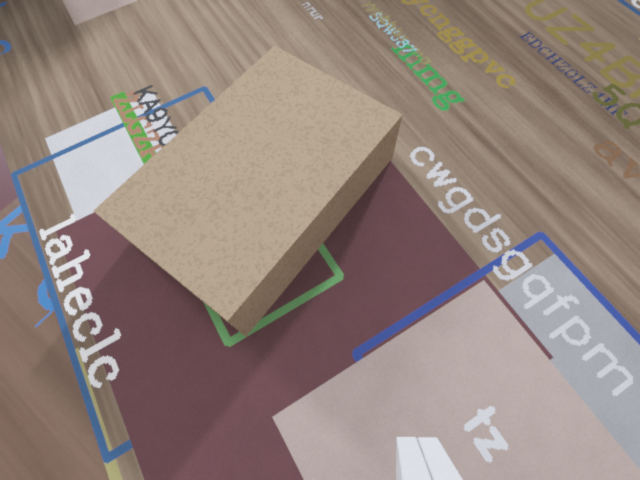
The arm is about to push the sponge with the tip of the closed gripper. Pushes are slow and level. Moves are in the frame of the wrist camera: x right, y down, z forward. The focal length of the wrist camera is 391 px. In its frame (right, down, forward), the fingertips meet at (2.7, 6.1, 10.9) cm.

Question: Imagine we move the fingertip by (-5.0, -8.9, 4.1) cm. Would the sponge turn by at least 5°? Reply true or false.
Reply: false

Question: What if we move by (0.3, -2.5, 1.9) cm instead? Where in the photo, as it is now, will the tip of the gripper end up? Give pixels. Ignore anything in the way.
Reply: (412, 349)
